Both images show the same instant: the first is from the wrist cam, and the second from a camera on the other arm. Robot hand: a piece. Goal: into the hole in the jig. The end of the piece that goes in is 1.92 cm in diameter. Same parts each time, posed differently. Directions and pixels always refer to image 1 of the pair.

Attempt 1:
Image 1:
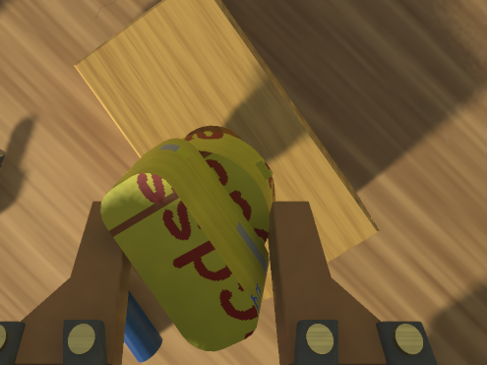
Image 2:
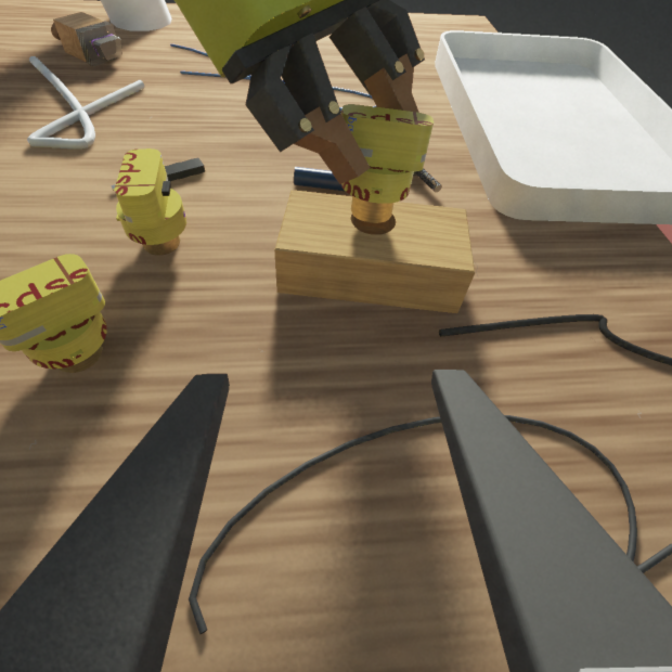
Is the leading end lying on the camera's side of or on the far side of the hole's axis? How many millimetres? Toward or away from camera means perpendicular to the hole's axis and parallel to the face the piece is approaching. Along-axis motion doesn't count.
0.9 mm to the camera's side

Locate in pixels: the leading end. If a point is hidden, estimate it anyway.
(224, 168)

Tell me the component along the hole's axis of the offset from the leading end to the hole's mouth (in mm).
6.1

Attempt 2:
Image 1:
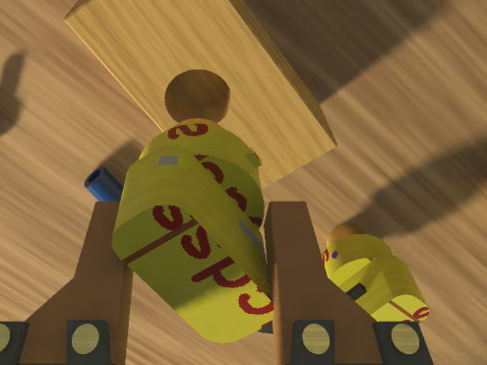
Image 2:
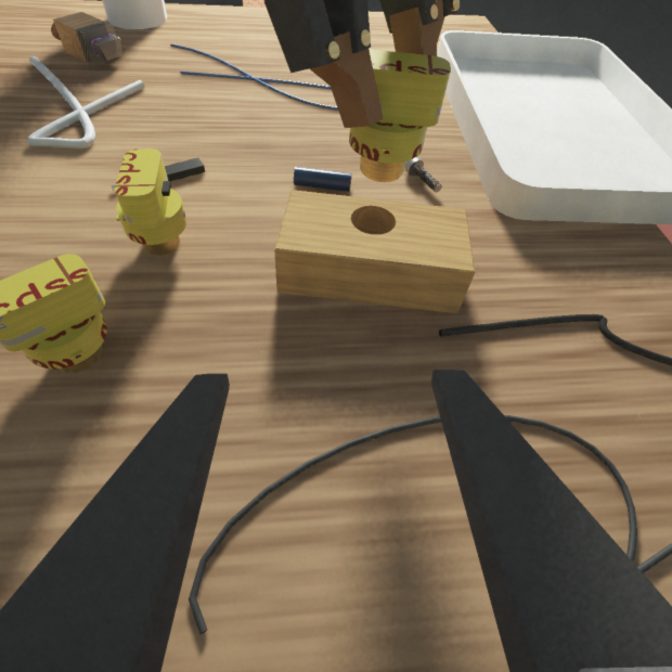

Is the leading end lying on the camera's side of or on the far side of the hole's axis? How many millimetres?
0.0 mm

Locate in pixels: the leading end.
(197, 147)

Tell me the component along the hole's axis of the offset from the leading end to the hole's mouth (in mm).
27.4

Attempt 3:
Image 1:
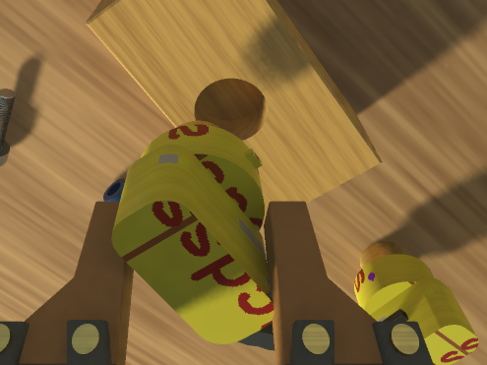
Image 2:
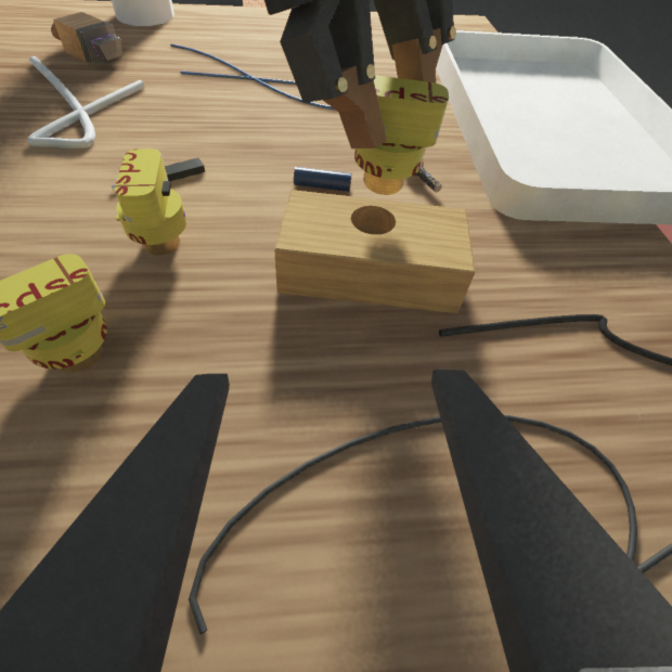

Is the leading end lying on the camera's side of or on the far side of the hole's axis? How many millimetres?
3.7 mm to the far side

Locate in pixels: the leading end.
(198, 149)

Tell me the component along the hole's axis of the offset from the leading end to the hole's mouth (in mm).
14.5

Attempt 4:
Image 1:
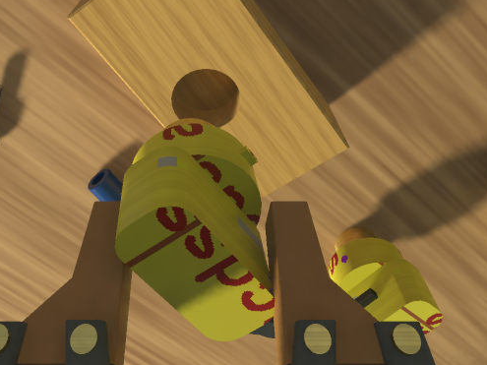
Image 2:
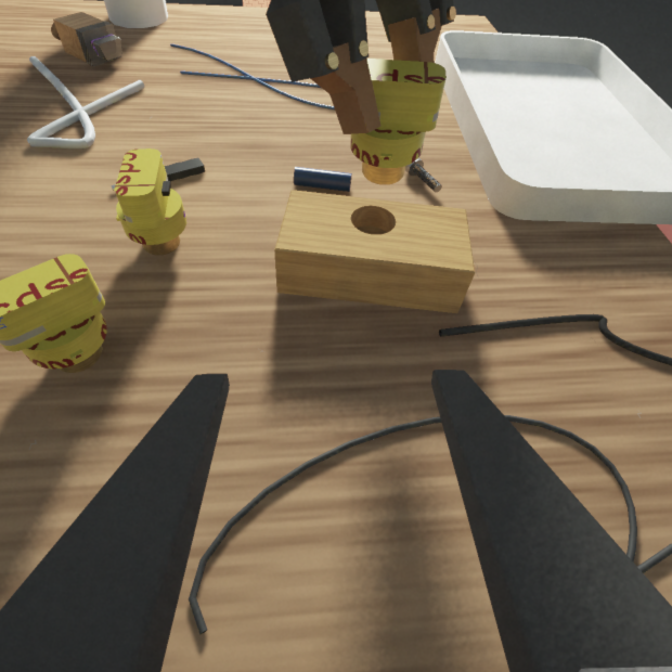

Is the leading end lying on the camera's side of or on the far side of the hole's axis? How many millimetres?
2.0 mm to the far side

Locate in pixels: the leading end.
(189, 147)

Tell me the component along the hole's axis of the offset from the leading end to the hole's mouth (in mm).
23.3

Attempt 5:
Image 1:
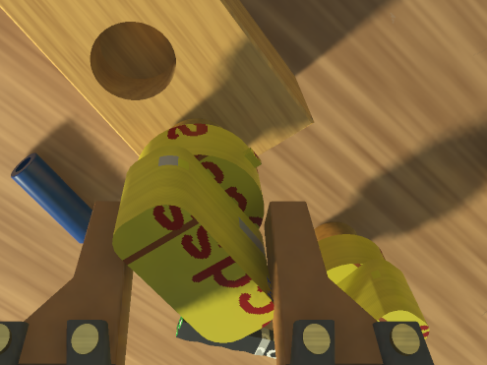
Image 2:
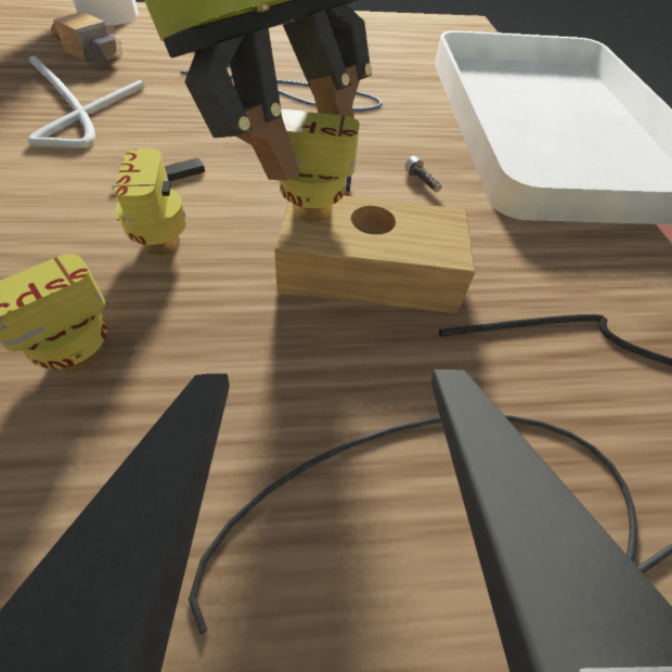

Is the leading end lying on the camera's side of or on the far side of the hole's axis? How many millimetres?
22.8 mm to the far side

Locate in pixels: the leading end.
(196, 147)

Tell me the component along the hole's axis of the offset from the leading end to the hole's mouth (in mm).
0.2

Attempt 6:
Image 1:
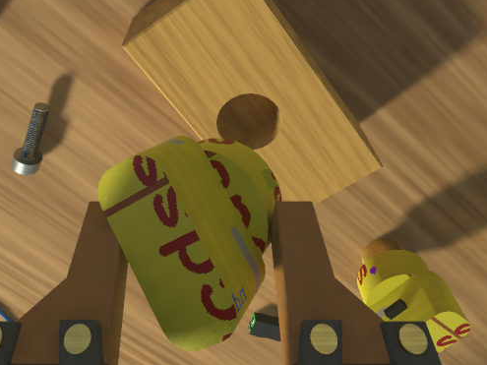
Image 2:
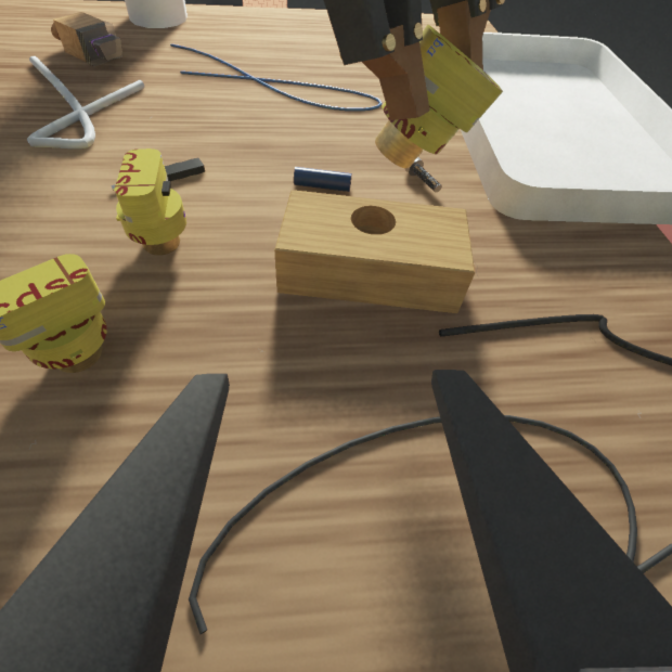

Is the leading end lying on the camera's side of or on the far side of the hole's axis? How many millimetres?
1.2 mm to the camera's side

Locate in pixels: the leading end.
(238, 184)

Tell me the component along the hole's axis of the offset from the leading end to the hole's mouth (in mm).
32.9
